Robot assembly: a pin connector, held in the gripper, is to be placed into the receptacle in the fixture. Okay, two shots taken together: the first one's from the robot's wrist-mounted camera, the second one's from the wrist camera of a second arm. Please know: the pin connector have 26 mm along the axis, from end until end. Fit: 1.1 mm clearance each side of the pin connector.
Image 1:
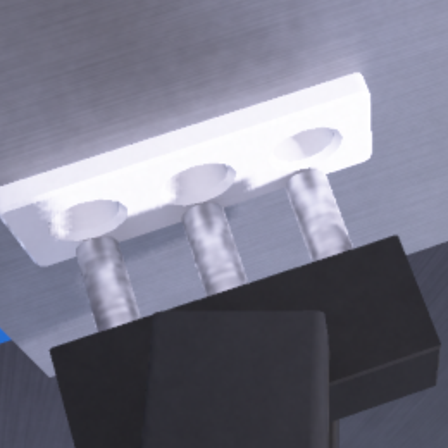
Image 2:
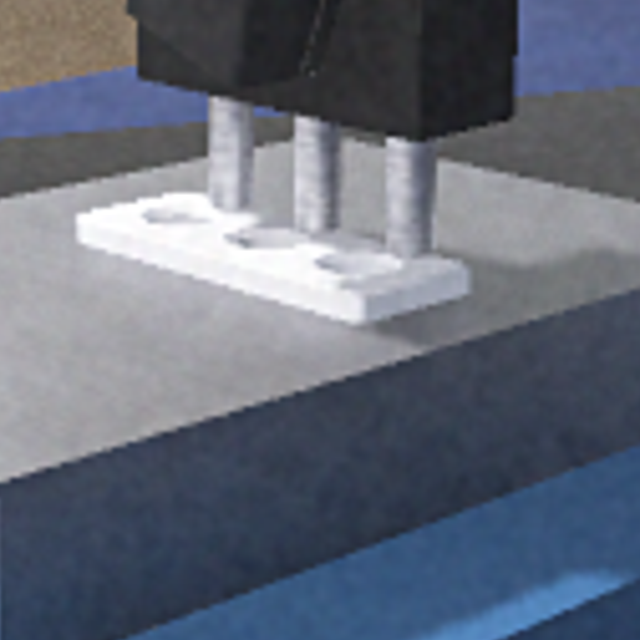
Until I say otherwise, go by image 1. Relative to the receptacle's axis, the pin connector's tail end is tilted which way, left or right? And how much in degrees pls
1° left
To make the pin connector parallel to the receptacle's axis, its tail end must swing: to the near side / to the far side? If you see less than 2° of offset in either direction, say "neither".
neither
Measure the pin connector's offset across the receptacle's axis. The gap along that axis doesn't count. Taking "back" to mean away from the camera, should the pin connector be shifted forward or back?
forward
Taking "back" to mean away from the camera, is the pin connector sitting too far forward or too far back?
too far back
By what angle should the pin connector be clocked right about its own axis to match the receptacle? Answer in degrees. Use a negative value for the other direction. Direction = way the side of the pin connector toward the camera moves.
0
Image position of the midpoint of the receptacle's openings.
(198, 184)
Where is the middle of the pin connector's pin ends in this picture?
(202, 214)
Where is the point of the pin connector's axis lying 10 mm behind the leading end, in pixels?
(228, 293)
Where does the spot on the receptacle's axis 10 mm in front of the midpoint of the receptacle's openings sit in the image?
(227, 266)
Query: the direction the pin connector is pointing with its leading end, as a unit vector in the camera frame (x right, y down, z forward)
[-0.34, -0.88, 0.34]
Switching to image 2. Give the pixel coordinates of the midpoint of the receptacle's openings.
(265, 238)
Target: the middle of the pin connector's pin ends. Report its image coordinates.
(317, 225)
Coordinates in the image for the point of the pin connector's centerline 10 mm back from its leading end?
(318, 123)
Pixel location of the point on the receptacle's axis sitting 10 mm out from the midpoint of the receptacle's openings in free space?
(266, 134)
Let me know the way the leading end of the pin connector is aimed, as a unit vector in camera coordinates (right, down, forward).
[0.00, 0.94, 0.33]
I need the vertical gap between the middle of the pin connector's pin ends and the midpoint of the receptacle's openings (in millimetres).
0.4
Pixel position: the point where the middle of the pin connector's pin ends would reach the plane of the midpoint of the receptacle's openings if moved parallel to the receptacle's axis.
(317, 228)
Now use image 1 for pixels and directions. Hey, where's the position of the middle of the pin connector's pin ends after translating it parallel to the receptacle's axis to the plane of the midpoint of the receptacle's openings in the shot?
(201, 211)
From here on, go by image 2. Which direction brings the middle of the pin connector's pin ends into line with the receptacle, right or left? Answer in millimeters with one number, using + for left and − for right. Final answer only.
+4.9
